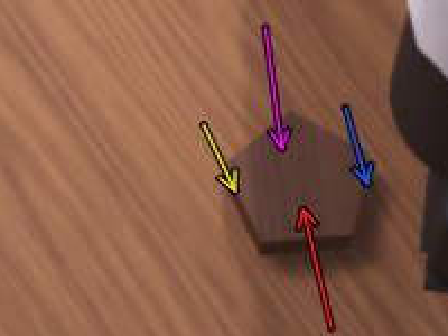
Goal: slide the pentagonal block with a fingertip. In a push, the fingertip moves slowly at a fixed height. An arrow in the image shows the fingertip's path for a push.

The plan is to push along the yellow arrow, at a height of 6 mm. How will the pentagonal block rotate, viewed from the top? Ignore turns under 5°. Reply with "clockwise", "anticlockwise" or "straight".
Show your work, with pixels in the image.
The push goes from (203, 124) to (234, 190).
In the image, it goes mostly down.
The center of mass is at (298, 187).
The push's line passes left of the center of mass.
Pushing down, left of the center of mass, turns it counterclockwise.
Answer: anticlockwise
